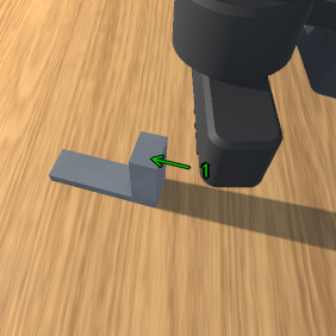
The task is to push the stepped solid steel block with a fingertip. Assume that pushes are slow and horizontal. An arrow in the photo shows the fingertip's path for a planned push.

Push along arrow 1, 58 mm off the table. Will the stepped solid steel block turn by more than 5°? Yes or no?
No
